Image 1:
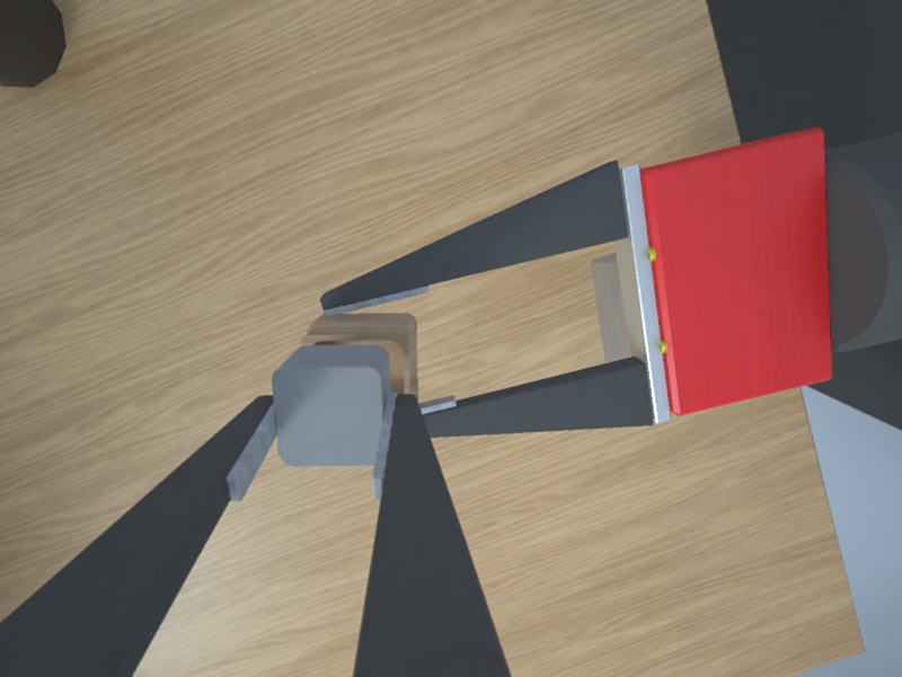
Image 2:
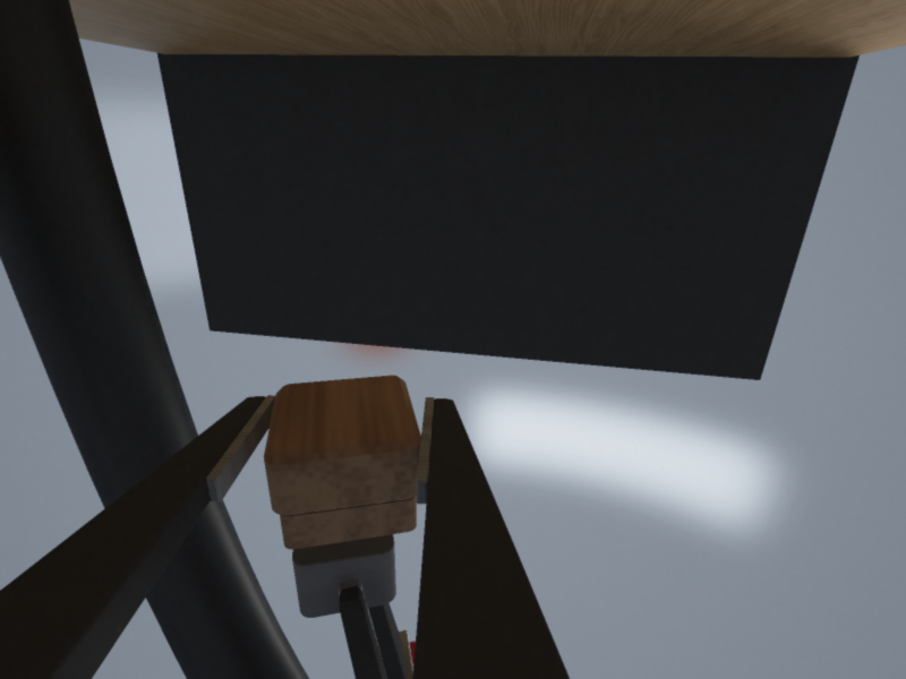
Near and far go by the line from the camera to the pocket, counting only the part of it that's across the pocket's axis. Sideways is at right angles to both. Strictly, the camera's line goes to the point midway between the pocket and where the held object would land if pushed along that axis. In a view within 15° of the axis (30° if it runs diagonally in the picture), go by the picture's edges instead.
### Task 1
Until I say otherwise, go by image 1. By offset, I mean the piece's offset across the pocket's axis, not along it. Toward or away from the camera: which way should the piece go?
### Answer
Away from the camera
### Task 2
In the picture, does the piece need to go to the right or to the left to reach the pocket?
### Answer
It needs to go to the right.
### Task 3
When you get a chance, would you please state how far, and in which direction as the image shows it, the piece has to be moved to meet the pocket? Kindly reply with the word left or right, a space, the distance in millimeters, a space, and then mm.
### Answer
right 3.1 mm
